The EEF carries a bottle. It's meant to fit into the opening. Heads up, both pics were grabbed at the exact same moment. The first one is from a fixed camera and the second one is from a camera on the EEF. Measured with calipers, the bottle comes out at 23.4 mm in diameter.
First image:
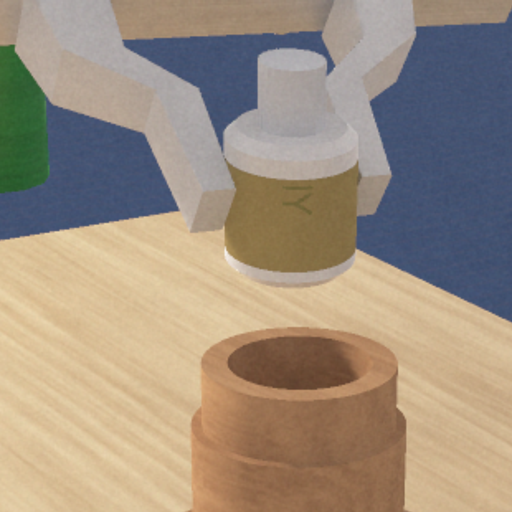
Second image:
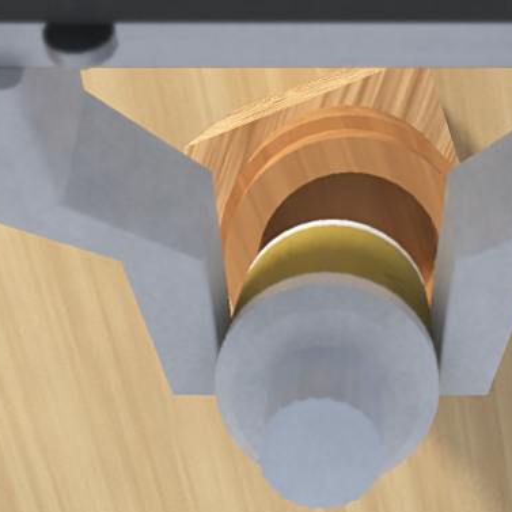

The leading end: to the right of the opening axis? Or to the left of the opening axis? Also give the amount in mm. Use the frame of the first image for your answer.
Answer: 1.9 mm left
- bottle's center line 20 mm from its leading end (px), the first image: (291, 162)
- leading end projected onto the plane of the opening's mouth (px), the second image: (333, 272)
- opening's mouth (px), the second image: (350, 266)
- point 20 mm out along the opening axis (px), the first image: (300, 261)
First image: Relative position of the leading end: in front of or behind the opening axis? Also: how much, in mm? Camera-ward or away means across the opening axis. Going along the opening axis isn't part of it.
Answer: 1.6 mm in front
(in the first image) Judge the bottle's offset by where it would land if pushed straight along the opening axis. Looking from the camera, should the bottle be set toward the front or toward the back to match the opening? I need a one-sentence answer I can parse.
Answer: It should be set toward the back.
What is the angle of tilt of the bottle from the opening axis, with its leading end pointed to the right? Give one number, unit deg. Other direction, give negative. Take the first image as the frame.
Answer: 0
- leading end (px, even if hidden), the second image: (334, 306)
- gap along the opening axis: 19.8 mm
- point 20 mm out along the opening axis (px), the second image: (353, 300)
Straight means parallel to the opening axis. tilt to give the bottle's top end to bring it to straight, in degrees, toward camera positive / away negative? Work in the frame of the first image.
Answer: -6°
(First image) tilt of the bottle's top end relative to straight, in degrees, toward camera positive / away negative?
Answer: +6°
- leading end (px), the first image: (290, 264)
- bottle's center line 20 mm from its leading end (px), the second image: (328, 370)
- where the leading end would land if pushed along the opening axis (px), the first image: (290, 365)
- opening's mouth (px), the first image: (300, 362)
